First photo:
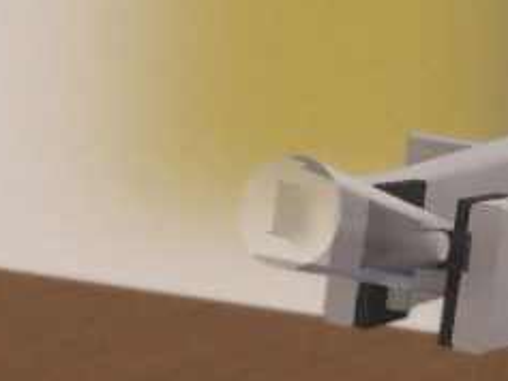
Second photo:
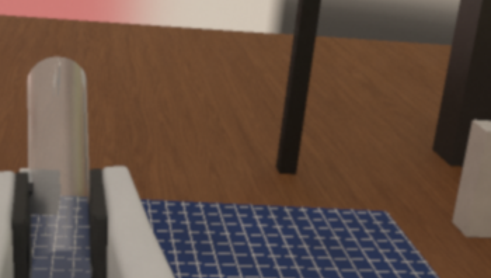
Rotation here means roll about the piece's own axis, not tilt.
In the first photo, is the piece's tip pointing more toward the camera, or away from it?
Toward
